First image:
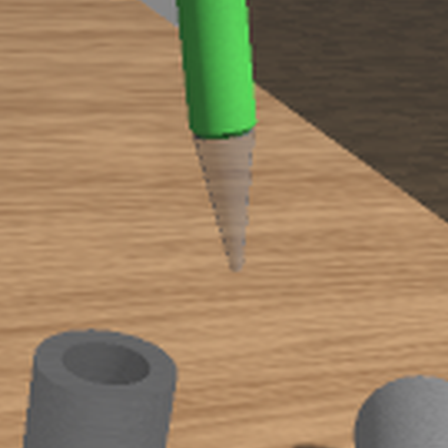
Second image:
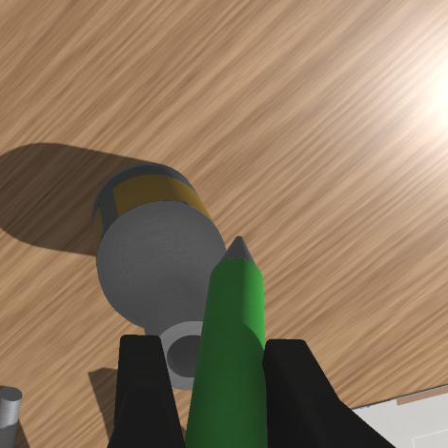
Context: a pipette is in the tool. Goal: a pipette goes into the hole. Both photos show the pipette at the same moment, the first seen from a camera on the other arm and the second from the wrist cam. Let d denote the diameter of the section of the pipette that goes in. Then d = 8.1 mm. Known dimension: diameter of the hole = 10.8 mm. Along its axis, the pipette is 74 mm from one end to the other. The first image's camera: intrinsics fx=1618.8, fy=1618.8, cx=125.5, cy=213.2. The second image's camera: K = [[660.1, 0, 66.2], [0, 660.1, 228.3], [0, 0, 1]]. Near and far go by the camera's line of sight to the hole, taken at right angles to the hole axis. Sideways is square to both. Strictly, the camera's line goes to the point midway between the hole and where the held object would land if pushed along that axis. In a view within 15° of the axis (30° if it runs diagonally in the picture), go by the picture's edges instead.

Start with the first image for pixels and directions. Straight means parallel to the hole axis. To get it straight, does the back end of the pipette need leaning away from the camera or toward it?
Toward the camera
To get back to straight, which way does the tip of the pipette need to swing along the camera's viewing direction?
Away from the camera
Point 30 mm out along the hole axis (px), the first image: (139, 130)
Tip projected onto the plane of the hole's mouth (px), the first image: (232, 292)
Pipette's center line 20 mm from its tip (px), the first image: (222, 125)
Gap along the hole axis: 3.4 mm
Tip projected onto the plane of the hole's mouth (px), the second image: (234, 233)
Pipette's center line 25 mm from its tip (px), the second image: (235, 294)
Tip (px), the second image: (239, 239)
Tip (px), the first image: (236, 269)
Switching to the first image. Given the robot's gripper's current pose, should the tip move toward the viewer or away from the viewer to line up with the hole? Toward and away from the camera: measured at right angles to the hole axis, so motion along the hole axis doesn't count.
Toward
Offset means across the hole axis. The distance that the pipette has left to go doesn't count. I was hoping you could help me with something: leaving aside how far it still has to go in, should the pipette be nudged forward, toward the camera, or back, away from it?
forward
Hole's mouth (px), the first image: (106, 363)
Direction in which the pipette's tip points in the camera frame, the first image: [0.11, 0.95, 0.29]
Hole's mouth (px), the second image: (191, 356)
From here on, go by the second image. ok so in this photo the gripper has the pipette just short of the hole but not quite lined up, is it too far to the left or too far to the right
too far to the right
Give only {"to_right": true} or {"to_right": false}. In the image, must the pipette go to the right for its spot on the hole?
{"to_right": false}
